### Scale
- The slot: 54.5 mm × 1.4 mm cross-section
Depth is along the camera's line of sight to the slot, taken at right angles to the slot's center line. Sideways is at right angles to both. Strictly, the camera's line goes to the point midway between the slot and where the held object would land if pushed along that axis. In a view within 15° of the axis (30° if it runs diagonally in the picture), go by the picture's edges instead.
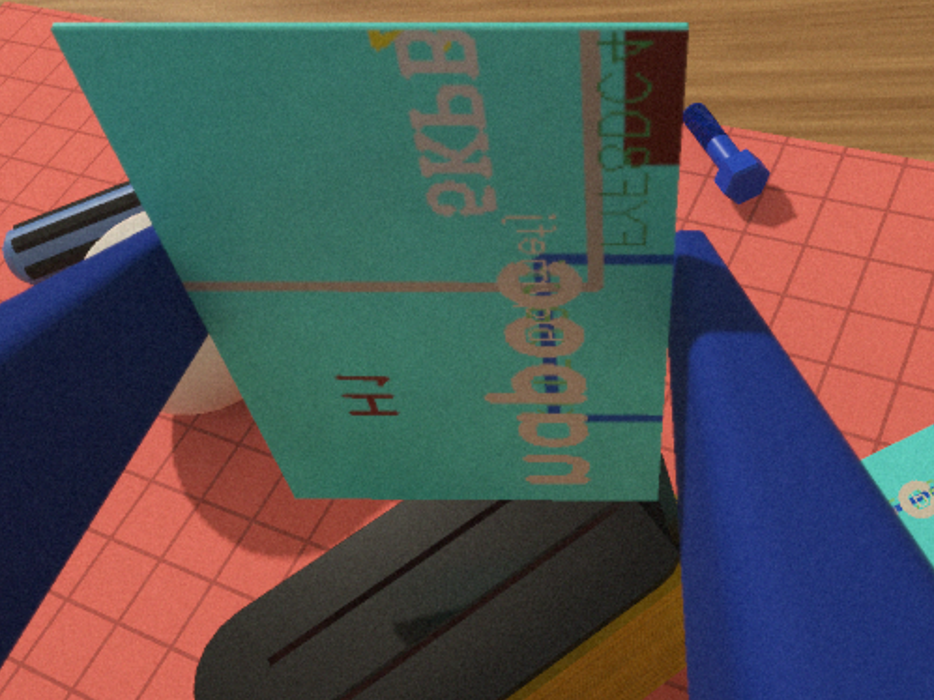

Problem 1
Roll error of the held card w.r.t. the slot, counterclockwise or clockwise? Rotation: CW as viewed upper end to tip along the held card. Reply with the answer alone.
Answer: Clockwise
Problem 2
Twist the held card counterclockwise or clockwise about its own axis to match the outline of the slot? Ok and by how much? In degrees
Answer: 34° counterclockwise
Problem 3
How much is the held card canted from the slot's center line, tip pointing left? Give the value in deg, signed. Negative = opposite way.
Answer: 8
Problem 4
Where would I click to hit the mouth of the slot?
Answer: x=421, y=557
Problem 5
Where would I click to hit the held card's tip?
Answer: x=476, y=497
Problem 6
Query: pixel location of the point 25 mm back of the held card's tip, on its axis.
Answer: x=456, y=408
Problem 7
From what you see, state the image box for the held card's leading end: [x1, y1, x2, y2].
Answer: [305, 494, 648, 501]
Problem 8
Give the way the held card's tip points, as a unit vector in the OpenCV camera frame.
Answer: [0.01, 0.59, 0.81]
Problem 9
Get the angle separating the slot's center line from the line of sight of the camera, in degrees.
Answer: 31
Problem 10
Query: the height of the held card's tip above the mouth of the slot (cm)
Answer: 1.10
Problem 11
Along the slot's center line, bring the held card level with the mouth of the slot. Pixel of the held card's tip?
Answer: x=496, y=529
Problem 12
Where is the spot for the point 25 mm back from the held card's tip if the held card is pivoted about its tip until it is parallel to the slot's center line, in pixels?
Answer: x=422, y=411
